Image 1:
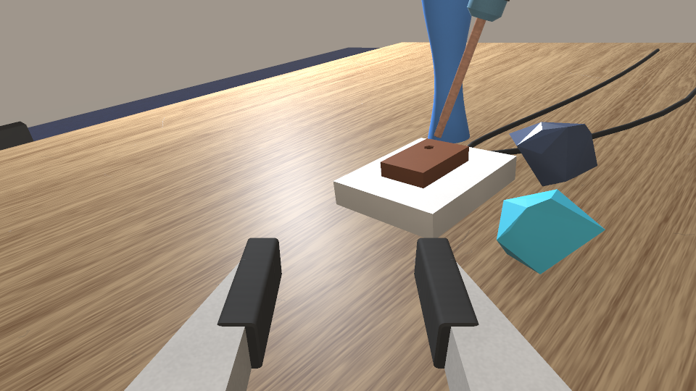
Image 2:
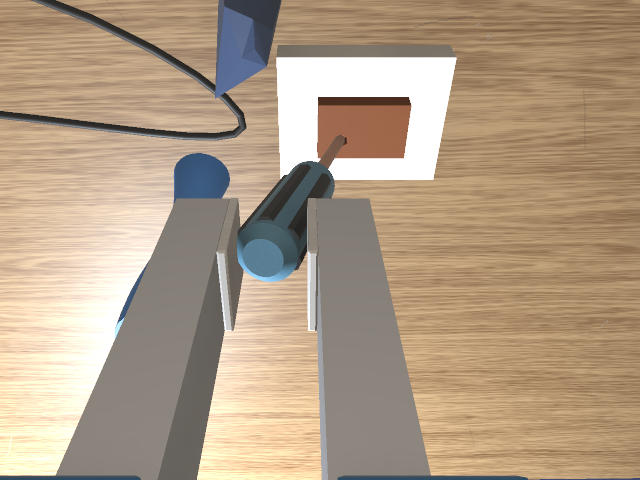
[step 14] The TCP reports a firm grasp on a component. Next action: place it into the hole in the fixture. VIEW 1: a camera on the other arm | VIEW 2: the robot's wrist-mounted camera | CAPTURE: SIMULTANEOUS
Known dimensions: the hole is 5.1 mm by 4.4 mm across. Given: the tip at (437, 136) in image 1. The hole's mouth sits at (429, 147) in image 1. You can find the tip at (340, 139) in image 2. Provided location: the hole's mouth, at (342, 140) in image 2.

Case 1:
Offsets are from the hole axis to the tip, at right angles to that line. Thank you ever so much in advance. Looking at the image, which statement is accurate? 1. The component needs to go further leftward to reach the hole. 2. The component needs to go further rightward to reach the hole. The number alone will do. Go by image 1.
1
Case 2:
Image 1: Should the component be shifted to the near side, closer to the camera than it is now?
No
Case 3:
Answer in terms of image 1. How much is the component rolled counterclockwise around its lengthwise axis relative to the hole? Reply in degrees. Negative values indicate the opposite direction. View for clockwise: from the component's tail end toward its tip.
0
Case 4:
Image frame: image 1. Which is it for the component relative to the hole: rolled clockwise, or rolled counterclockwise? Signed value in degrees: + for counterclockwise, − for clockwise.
0
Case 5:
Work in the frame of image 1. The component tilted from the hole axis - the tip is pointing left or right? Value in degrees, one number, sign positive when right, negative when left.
-20
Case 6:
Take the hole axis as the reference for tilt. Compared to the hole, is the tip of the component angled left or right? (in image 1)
Left.
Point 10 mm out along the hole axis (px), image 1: (428, 130)
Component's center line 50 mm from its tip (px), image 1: (472, 43)
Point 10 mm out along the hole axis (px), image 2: (343, 151)
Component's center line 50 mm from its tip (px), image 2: (319, 171)
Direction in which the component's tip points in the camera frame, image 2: [0.22, -0.41, 0.88]
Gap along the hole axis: 0.67 cm
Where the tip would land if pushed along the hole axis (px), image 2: (339, 131)
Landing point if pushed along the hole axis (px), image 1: (437, 147)
